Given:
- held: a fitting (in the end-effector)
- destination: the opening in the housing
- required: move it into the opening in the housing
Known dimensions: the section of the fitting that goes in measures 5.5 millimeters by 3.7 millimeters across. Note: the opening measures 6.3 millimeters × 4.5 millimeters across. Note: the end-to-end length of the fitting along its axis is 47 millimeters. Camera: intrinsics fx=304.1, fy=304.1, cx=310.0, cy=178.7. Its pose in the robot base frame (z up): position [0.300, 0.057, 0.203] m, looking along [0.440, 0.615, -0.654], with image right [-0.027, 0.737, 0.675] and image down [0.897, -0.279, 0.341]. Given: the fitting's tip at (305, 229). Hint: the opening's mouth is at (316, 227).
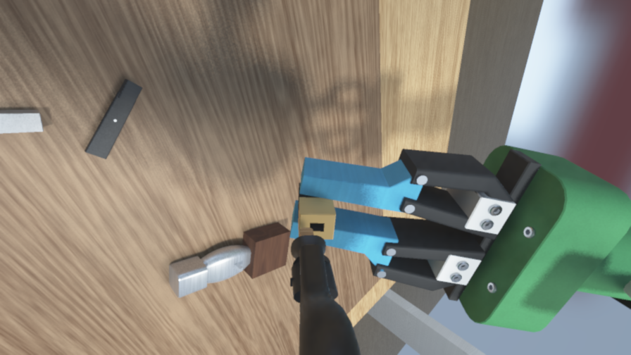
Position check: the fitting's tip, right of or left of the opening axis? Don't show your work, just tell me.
left
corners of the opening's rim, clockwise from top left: (309, 222), (324, 223), (323, 231), (309, 231)
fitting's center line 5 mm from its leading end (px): (306, 236)
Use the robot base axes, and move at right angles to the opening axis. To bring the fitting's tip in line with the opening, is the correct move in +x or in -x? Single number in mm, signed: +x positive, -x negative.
0.0
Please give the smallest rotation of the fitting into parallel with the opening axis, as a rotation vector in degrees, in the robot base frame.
[3, 1, 1]
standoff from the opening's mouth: 1.5 mm
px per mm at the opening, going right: 2.3
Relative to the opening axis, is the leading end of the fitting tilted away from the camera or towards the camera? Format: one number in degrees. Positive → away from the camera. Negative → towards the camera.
1
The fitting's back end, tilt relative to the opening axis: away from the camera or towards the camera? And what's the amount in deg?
1° towards
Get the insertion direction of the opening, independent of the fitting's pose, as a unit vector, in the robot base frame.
[-0.02, 0.64, -0.77]
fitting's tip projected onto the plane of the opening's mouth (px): (305, 227)
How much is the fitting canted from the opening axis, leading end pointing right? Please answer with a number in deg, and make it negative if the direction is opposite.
-4
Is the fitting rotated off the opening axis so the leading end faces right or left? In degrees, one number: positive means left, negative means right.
4
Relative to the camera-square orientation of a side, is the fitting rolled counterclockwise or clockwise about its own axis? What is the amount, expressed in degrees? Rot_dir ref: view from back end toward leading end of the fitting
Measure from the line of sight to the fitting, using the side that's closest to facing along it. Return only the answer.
9° clockwise
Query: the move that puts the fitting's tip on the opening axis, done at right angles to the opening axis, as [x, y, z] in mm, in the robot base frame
[0.0, 3.9, 3.2]
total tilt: 4°
